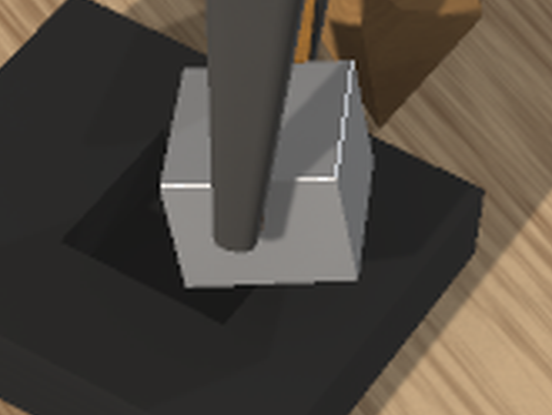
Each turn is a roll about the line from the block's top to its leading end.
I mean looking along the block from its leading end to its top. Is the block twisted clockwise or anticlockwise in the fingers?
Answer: clockwise
